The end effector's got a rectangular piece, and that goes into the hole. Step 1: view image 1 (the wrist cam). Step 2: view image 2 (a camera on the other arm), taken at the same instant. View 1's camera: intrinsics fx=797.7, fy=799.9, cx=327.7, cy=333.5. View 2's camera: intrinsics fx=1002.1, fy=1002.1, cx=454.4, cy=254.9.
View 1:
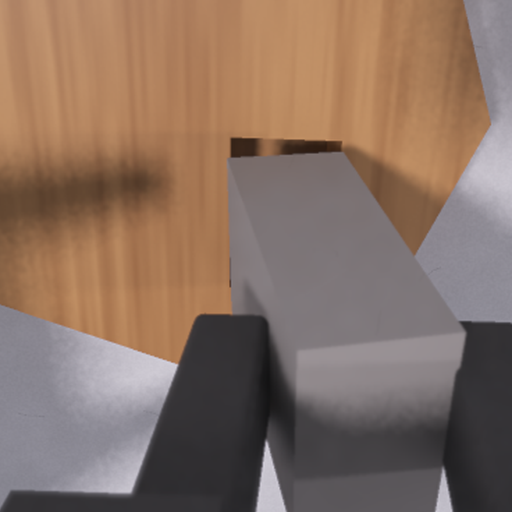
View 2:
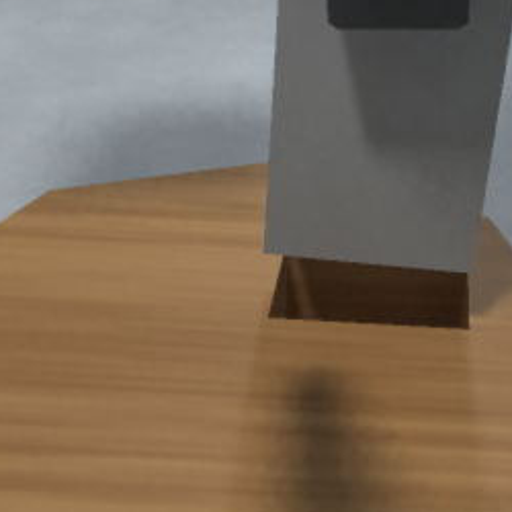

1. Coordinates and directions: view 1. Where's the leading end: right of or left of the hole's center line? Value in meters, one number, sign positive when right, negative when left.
0.000

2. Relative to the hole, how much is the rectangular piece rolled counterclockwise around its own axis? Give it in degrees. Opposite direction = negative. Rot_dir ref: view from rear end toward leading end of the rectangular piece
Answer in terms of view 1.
2.2

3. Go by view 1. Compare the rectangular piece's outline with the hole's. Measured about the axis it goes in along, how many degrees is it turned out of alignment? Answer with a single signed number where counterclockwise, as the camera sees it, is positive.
+2.2 degrees

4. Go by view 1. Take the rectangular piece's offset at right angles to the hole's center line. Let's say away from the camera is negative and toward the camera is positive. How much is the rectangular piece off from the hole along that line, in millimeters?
+1 mm

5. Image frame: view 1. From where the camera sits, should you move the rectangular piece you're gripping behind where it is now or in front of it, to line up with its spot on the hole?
Behind

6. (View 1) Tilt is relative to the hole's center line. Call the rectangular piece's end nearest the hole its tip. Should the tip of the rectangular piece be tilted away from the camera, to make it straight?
Yes

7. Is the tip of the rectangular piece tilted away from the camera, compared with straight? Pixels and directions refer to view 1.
No

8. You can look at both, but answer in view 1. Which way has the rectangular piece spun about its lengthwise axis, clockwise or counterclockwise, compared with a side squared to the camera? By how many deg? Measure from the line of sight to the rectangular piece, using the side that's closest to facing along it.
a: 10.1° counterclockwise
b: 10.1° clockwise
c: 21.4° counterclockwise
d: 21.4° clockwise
d

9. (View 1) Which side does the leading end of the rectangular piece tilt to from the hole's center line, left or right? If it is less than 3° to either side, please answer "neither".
Left

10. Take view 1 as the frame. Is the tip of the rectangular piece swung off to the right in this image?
No.

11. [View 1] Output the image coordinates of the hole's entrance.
x=283, y=217

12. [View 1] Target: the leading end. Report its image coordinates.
x=284, y=234

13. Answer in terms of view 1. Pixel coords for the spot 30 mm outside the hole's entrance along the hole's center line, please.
x=293, y=274

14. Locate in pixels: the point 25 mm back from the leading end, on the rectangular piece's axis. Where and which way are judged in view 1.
x=310, y=292

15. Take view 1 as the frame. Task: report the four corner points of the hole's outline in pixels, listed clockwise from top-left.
x=230, y=137, x=342, y=141, x=330, y=288, x=229, y=287

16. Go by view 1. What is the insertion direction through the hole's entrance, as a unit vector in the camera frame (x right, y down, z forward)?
[-0.11, -0.51, 0.85]

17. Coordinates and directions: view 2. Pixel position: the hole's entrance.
x=373, y=283

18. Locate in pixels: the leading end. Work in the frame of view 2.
x=370, y=233

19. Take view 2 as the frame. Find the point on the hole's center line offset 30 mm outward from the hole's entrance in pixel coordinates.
x=378, y=147

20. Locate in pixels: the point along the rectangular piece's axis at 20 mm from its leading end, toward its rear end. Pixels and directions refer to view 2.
x=381, y=132

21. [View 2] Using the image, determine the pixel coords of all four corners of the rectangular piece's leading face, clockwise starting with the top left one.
x=277, y=196, x=463, y=215, x=472, y=273, x=263, y=253

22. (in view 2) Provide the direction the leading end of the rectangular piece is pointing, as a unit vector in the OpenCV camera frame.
[-0.14, 0.89, 0.44]

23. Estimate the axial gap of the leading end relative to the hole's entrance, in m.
0.012

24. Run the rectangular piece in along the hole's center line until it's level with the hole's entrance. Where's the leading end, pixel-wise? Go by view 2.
x=368, y=285

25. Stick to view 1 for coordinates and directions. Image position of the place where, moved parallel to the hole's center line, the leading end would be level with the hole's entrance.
x=281, y=213
